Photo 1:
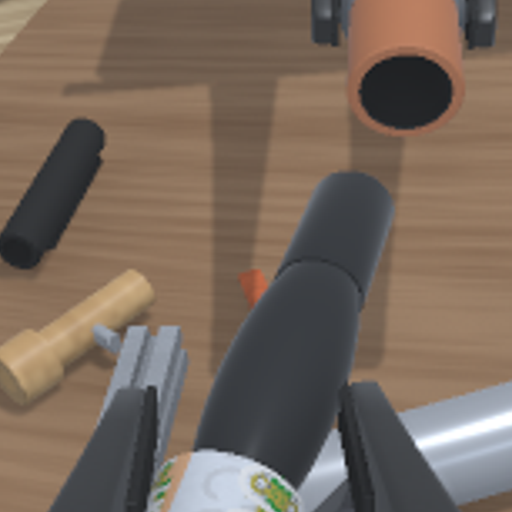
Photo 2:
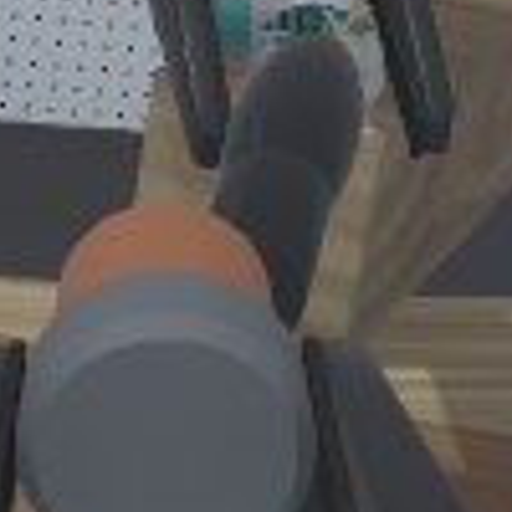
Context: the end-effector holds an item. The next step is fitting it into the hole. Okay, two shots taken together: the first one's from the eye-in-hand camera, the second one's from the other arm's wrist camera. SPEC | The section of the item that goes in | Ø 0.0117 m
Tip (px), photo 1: [353, 204]
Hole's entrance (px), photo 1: [406, 92]
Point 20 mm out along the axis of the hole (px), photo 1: [408, 181]
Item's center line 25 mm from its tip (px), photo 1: [310, 312]
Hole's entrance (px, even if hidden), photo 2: [163, 300]
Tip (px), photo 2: [242, 297]
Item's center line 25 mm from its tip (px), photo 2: [278, 185]
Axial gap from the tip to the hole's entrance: 17.7 mm
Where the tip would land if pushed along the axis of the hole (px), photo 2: [251, 370]
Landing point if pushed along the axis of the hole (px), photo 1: [355, 126]
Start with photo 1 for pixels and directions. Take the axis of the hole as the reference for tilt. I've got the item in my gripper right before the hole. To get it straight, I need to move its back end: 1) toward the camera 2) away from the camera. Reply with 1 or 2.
2
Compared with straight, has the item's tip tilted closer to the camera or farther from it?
Farther from the camera.
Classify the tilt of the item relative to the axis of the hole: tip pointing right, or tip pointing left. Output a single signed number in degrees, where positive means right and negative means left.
11
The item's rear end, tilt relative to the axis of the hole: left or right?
Left
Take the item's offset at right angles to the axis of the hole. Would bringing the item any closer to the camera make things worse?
No
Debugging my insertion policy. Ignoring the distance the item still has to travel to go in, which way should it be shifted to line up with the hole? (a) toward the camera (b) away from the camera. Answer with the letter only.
a
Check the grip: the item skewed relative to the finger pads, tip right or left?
Right
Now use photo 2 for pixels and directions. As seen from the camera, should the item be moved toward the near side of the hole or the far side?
near
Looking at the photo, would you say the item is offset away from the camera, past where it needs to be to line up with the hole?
Yes
